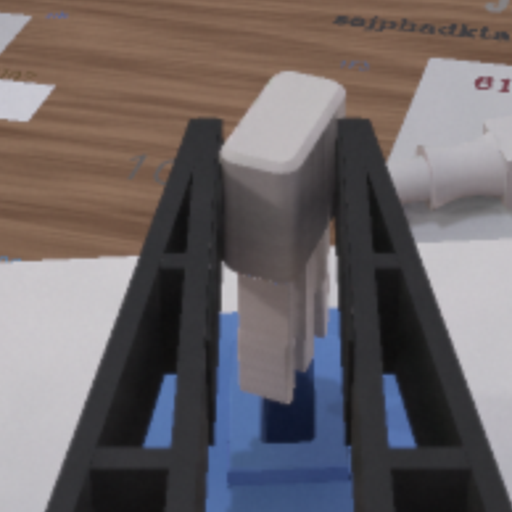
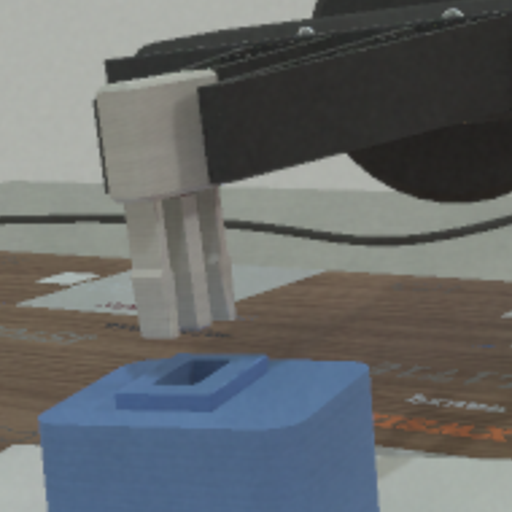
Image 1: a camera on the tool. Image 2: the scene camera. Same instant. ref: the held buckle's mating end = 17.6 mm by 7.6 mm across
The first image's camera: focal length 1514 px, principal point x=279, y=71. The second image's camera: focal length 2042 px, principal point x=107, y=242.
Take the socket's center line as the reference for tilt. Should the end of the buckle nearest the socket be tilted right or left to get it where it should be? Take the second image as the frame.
left
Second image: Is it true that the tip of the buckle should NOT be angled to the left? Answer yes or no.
no
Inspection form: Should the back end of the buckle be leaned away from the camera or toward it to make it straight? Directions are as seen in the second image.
The back end should be leaned 3° toward the camera.
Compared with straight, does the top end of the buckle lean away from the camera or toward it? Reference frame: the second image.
away
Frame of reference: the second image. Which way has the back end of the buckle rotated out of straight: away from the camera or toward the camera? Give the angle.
Away from the camera, 3°
